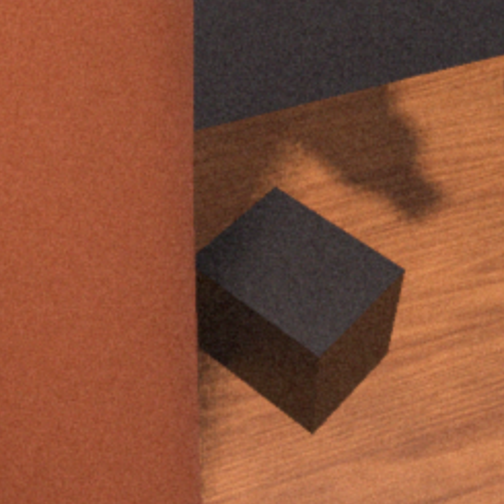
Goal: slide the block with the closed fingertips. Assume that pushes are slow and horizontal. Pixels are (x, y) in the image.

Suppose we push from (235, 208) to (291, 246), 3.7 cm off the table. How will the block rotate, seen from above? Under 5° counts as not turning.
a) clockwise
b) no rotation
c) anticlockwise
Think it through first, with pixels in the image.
In the image, it goes mostly right.
The center of mass is at (294, 311). Projected to the push's height, it's at (294, 305).
The push's line passes above the center of mass.
Pushing right, above the center of mass, turns it clockwise.
Answer: a
